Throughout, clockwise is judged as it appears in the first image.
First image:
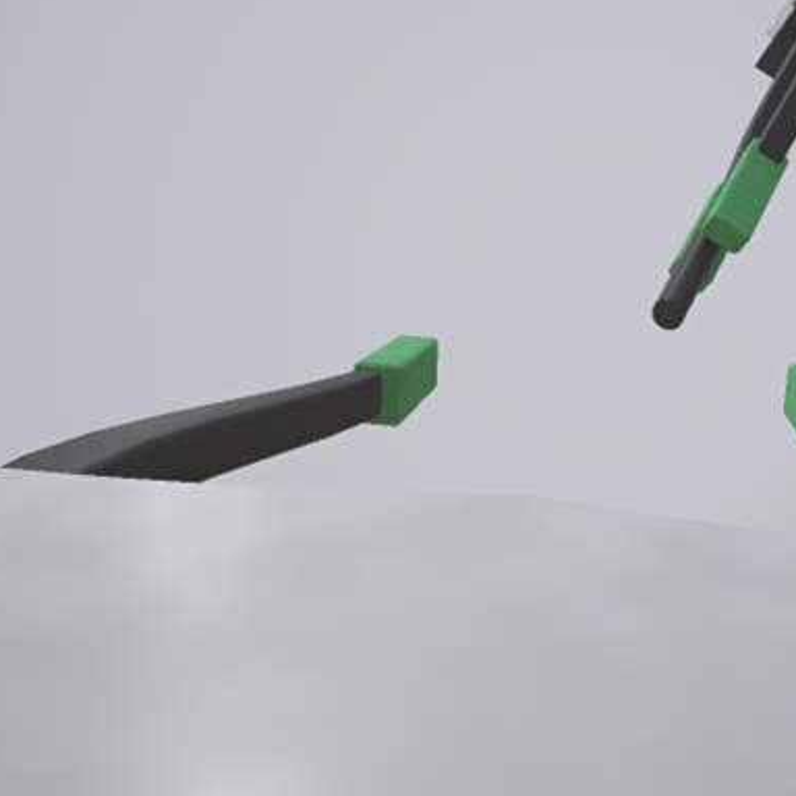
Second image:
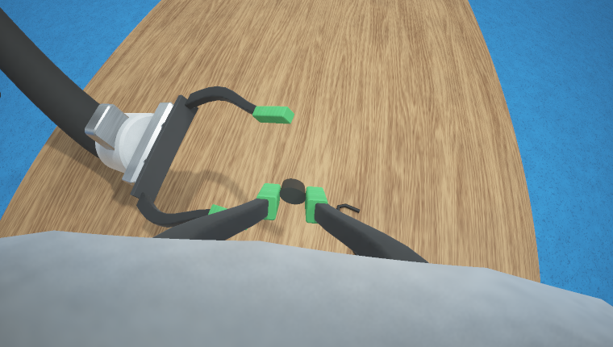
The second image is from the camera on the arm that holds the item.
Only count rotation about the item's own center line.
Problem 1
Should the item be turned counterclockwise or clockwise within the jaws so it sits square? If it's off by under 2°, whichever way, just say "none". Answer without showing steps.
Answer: Clockwise
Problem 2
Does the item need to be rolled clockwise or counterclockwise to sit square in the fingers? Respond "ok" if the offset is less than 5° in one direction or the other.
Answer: Clockwise
